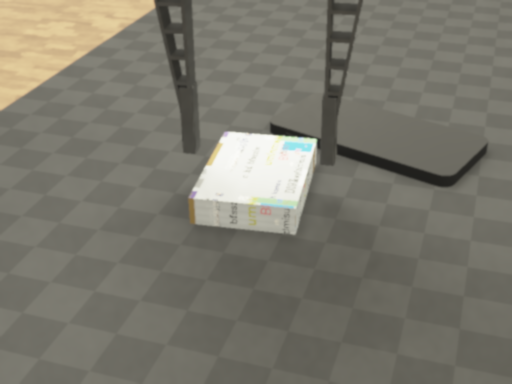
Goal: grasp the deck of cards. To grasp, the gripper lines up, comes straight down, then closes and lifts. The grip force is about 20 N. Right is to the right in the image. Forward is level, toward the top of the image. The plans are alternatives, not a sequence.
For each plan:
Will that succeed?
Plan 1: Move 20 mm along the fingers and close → Yes
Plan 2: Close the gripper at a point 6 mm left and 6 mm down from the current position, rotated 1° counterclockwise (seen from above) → No
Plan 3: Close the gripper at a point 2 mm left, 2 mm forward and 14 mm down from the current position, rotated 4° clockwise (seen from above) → Yes
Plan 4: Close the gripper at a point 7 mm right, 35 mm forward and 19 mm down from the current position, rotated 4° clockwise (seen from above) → Yes
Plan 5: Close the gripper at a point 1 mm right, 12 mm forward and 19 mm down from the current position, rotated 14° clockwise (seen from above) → Yes
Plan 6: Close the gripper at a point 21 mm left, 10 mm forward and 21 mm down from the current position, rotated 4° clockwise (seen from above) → No
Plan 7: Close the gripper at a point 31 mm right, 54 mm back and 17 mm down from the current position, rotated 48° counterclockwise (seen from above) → No
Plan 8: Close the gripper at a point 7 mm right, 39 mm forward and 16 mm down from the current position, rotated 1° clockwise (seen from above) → Yes
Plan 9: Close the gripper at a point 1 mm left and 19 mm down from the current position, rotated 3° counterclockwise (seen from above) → Yes
